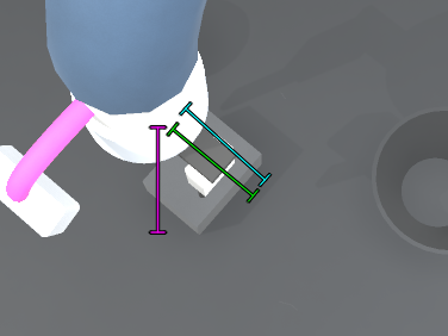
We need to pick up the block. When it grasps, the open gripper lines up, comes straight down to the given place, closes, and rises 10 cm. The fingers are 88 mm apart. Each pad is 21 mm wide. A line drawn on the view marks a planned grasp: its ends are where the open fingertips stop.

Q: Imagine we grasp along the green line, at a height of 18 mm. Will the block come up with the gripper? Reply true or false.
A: true
